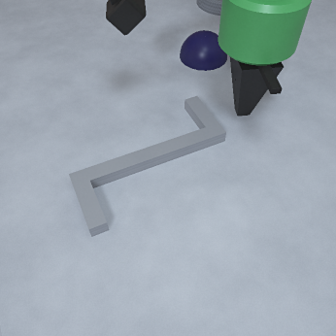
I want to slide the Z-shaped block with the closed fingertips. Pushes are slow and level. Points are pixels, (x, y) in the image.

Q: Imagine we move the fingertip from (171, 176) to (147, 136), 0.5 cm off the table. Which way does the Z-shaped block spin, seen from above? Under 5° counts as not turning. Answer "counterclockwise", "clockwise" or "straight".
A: counterclockwise
